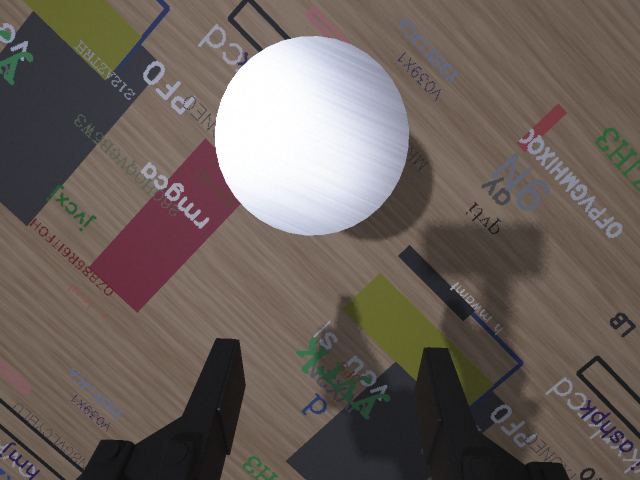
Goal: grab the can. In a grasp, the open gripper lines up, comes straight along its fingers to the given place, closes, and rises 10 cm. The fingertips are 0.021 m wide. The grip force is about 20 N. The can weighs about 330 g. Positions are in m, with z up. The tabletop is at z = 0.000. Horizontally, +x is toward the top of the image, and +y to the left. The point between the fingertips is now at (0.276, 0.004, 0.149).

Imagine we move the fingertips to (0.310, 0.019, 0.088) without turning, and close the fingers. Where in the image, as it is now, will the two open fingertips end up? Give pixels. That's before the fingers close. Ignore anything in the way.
(238, 227) and (360, 231)

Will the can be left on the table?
Yes.

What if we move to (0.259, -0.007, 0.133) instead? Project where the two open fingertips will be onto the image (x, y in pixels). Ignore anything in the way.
(286, 390) and (440, 398)
